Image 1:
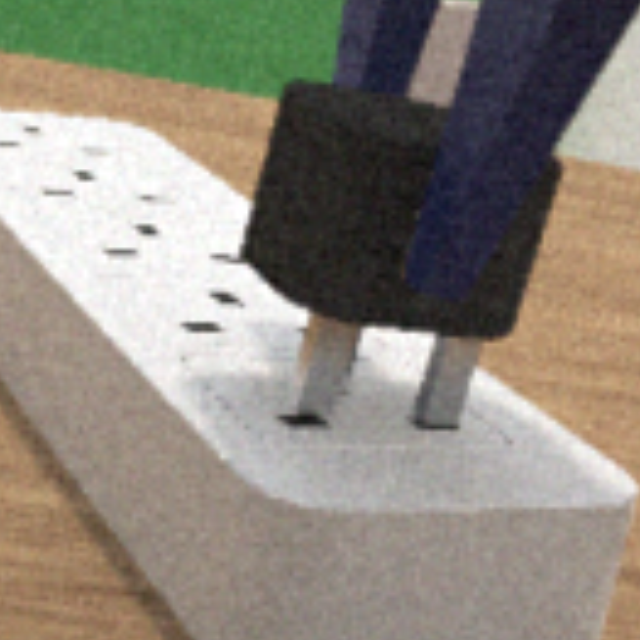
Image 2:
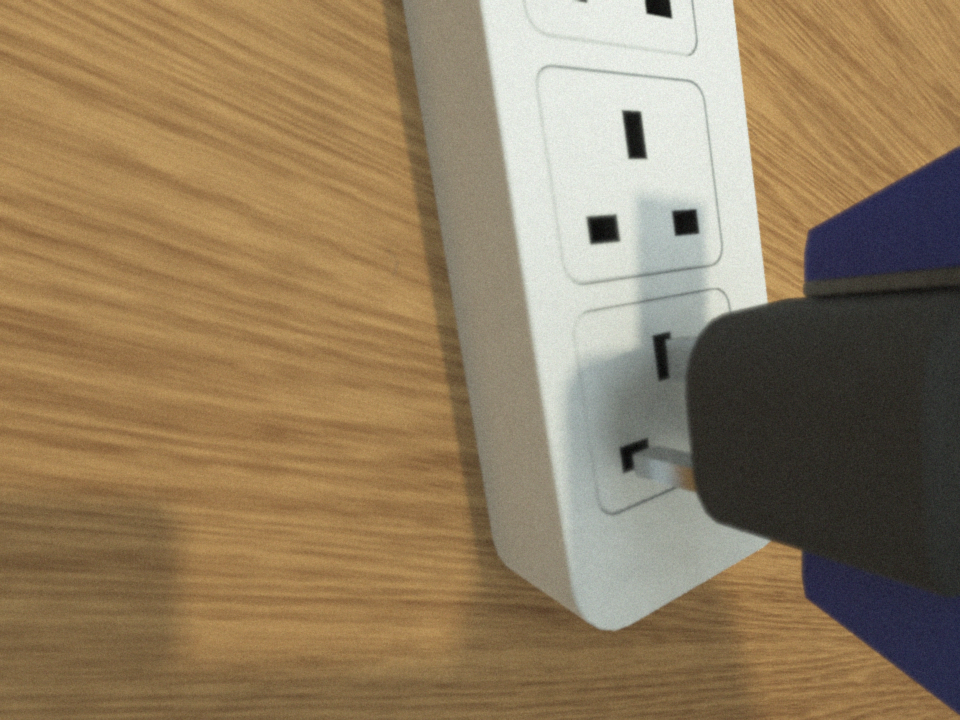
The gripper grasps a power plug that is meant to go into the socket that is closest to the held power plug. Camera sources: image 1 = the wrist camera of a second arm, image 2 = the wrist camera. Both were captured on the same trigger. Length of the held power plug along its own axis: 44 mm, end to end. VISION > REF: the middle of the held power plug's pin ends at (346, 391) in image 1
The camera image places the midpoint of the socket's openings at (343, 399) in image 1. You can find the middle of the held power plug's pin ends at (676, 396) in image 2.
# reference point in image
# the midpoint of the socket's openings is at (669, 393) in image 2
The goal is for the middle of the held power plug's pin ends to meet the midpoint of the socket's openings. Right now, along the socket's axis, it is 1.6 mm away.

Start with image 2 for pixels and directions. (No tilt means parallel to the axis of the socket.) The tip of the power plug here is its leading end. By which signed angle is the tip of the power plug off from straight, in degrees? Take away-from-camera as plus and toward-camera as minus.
-5°

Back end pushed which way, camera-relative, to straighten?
Toward the camera.
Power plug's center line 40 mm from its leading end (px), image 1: (417, 148)
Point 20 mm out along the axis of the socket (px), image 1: (367, 278)
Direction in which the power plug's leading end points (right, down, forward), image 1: [-0.27, 0.93, 0.25]
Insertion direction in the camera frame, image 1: [-0.19, 0.95, 0.25]
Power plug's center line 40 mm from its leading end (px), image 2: (946, 424)
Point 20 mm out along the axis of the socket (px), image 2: (768, 400)
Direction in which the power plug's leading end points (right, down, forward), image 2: [-0.54, -0.03, 0.84]
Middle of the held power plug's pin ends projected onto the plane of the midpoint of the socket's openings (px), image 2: (669, 396)
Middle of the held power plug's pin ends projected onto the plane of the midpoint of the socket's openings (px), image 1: (344, 401)
